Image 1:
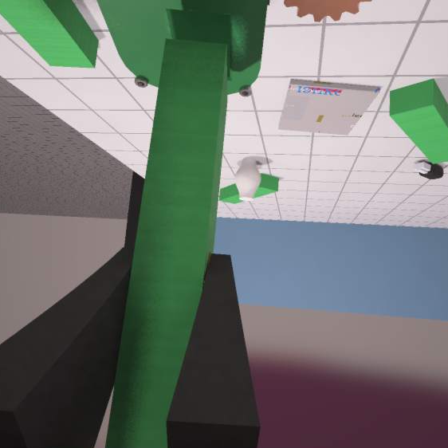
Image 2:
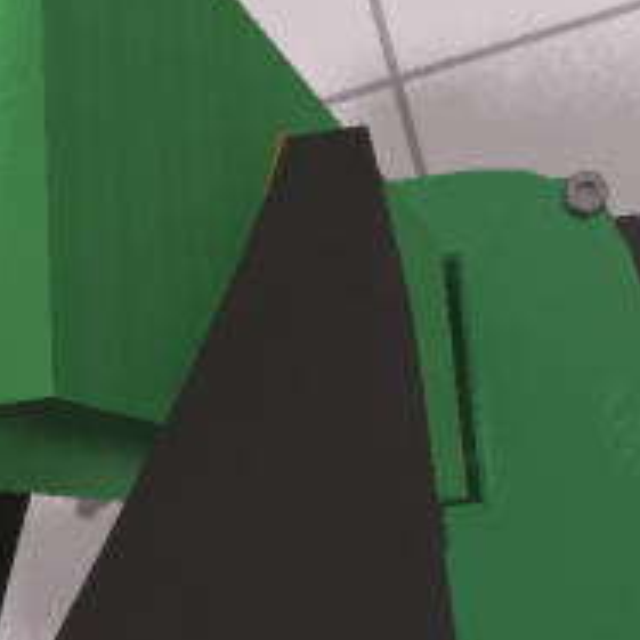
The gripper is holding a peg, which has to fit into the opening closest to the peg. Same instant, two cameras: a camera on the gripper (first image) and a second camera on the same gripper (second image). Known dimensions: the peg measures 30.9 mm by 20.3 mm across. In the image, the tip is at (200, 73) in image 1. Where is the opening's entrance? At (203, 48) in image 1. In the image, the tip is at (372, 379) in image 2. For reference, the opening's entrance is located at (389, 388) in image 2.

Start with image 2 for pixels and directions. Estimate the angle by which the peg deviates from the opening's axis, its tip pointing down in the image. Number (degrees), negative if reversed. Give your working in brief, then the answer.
Tip at (372, 379)
50 mm back along its center line: (263, 320)
If it were straight, that would be at (264, 324)
The difference has a component of 4.4 px up in the image
At about 10.91 px/mm, that's 4.4 / 10.91 = 0.4 mm
Its tail end leans asin(0.4 / 50) = 0° that way
So: 0
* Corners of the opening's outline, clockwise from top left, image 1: (169, 11), (229, 17), (229, 79), (181, 74)
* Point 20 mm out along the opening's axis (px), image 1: (197, 94)
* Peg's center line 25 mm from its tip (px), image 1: (193, 133)
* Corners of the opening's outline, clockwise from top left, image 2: (303, 279), (454, 259), (481, 502), (322, 521)
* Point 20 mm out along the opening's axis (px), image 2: (357, 371)
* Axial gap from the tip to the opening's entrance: 10.9 mm
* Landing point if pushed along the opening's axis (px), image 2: (389, 388)
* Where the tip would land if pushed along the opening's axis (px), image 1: (203, 48)
